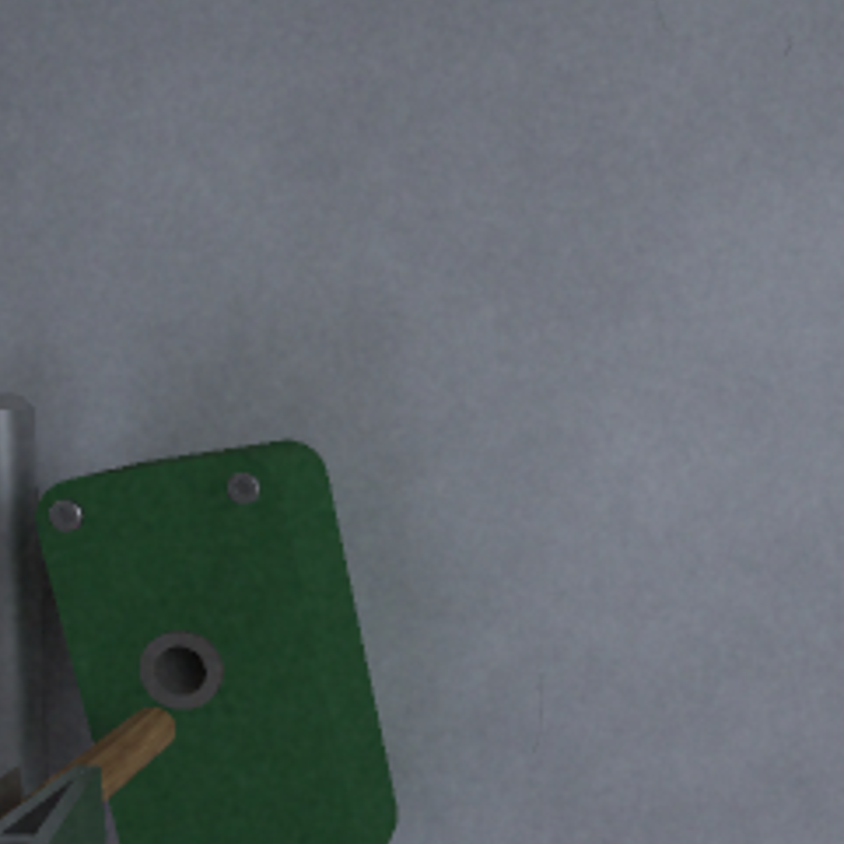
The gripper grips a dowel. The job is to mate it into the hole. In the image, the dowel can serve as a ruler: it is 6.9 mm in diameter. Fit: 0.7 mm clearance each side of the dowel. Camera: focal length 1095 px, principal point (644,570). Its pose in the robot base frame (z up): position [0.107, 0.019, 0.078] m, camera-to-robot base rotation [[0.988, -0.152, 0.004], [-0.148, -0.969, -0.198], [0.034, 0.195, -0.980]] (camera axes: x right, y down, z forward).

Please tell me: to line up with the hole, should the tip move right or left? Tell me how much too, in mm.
right, 0.9 mm
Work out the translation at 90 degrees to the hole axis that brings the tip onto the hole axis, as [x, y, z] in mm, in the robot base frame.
[1.8, 6.0, 0.0]
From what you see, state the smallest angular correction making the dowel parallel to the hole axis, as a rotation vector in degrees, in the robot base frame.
[0, 0, 0]
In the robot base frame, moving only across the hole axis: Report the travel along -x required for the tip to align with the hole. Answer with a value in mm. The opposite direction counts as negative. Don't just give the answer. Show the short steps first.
Move right ≈ 0.9 mm, along [0.99, -0.15, 0.00]
Move down in the image ≈ -6.2 mm, along [-0.15, -0.99, 0.00]
x: 0.9 × 0.99 + -6.2 × -0.15 = 1.8 mm
=> -1.8
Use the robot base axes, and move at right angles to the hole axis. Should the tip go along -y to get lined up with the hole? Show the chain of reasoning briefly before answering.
Move right ≈ 0.9 mm, along [0.99, -0.15, 0.00]
Move down in the image ≈ -6.2 mm, along [-0.15, -0.99, 0.00]
y: 0.9 × -0.15 + -6.2 × -0.99 = 6.0 mm
=> no
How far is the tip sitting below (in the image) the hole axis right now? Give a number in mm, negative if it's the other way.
6.2
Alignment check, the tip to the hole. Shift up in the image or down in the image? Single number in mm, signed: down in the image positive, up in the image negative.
-6.2
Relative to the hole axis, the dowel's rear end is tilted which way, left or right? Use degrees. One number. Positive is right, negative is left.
0
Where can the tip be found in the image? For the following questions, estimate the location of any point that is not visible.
(154,727)
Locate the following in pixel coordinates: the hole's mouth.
(180,671)
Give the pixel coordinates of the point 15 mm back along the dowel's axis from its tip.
(111,762)
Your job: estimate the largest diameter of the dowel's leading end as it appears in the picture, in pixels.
38 px
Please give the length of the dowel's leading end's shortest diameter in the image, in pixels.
34 px
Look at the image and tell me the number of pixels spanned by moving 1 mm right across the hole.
6.2
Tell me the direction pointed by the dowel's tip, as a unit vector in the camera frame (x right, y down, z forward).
[-0.03, -0.20, 0.98]
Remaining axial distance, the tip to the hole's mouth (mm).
9.5 mm
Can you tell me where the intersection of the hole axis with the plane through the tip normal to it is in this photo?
(156,688)
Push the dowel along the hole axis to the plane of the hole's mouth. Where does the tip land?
(178,707)
